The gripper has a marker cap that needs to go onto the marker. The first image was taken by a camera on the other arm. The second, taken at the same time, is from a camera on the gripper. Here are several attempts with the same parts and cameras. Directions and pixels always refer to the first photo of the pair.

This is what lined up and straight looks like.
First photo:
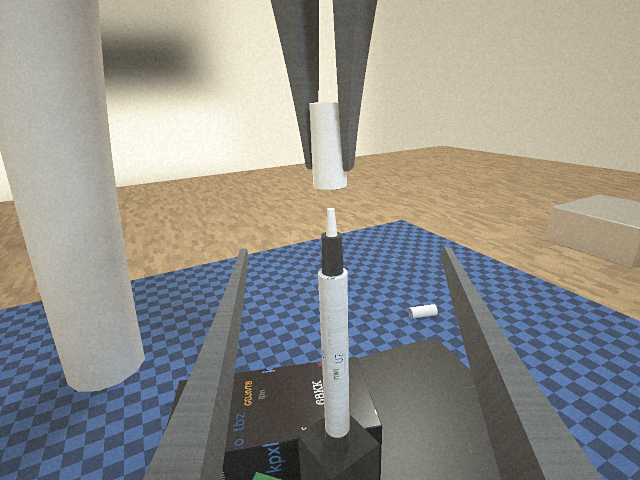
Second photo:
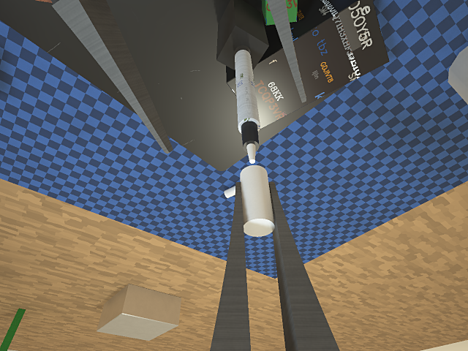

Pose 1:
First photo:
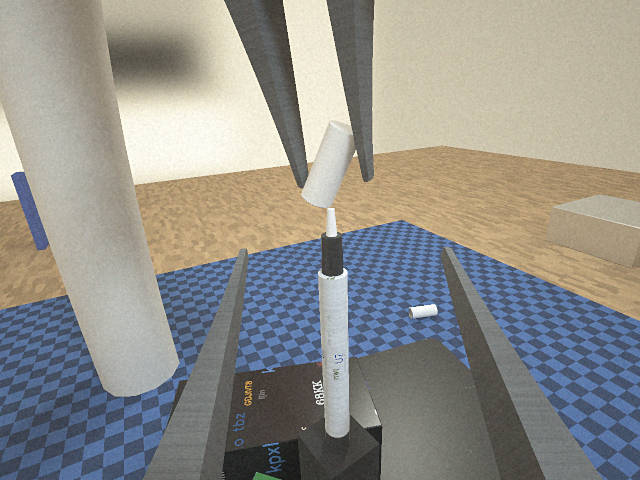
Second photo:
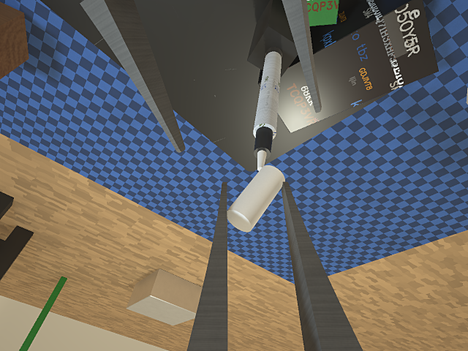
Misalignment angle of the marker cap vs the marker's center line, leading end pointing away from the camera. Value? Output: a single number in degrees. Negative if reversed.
10
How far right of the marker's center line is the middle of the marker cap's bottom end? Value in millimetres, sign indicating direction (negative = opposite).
-5.6
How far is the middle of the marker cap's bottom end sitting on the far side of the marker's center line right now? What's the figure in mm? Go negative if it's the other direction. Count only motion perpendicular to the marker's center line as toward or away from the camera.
3.2
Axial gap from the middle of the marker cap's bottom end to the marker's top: 3.2 mm
